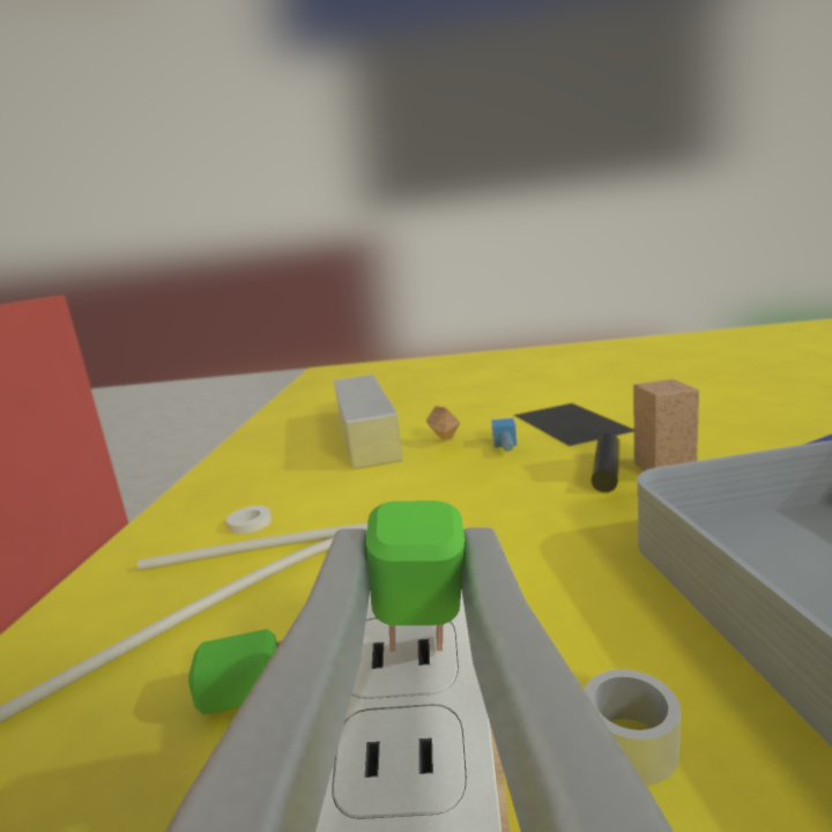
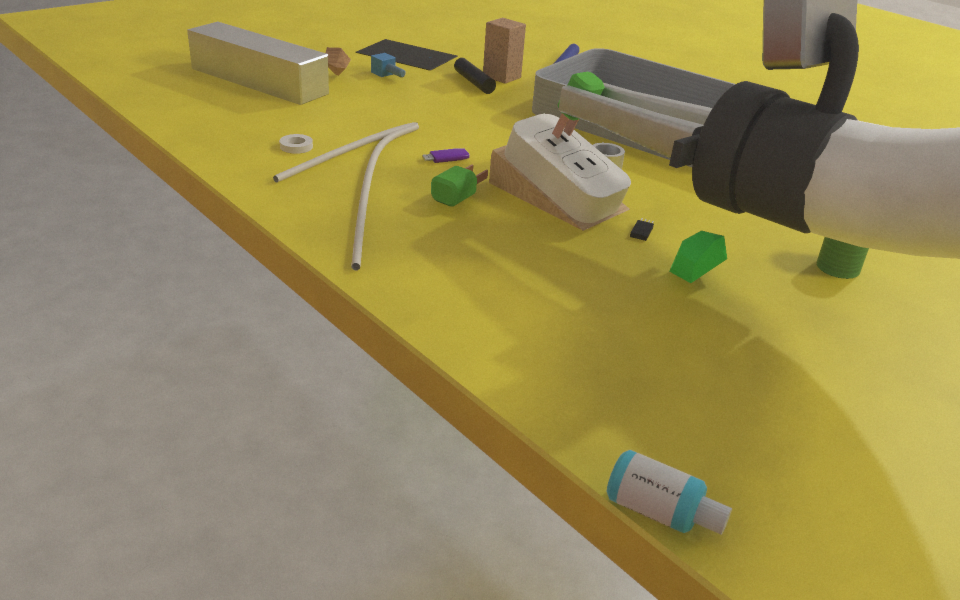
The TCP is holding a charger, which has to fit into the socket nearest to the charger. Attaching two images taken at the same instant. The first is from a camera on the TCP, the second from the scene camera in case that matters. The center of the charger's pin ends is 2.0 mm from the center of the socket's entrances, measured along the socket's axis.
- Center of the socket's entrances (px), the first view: [400, 653]
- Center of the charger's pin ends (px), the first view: [416, 641]
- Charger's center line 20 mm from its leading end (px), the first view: [415, 594]
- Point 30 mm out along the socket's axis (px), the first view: [385, 580]
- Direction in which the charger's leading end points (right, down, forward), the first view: [0.01, 0.82, 0.58]
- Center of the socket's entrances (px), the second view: [557, 140]
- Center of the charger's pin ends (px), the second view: [561, 134]
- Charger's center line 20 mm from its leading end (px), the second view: [573, 111]
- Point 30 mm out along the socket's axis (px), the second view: [572, 104]
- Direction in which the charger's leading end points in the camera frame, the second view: [-0.35, 0.69, 0.63]
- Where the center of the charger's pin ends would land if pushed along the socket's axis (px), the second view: [560, 137]
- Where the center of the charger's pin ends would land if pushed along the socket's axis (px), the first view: [417, 646]

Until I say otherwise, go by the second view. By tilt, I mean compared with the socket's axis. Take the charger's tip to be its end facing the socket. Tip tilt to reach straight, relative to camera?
4° away from the camera.

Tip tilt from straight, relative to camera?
4° toward the camera.

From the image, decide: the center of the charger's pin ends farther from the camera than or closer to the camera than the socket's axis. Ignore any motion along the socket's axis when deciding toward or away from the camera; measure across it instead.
Farther

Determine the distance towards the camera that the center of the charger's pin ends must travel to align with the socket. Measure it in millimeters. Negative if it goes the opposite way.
+4.8

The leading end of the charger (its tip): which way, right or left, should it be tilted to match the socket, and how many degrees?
Right, 5°

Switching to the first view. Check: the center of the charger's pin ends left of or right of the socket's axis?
Right

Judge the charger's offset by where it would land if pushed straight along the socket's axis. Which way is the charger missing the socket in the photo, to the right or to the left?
It's missing it to the right.
